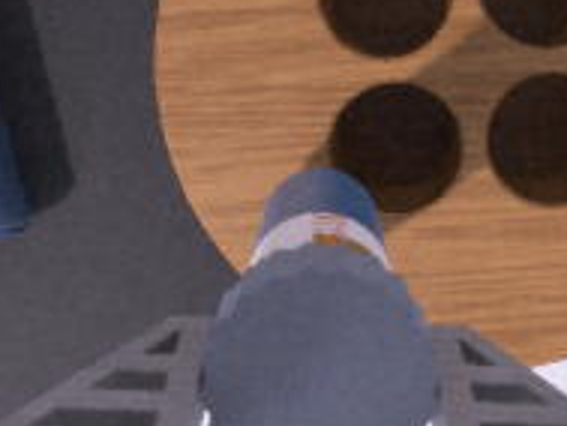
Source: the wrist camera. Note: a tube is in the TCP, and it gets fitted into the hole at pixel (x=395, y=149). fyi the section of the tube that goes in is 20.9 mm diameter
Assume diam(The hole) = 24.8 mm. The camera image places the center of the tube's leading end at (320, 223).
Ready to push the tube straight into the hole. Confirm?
Not yet. Swing the tube's rear end 4 degrees left and 2 degrees up in the image, pivoting on its tip. Shift the tube 14 mm right and 13 mm up in the image. Then guide it straight in.

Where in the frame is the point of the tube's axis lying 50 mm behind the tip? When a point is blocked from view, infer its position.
(319, 302)

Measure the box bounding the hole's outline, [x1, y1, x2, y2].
[330, 83, 462, 214]

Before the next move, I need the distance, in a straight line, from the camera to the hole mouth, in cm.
20.6 cm

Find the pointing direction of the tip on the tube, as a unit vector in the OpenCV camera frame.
[-0.01, -0.14, 0.99]

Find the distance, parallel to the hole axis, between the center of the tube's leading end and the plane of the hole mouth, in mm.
Can't tell exactly when looking along the axis: probably 2 to 24 mm. A look from the side would settle it.

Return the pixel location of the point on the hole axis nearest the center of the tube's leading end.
(395, 154)

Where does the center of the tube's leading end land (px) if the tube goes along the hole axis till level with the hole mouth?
(323, 215)

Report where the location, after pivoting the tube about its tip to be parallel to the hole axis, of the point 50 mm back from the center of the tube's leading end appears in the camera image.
(292, 288)
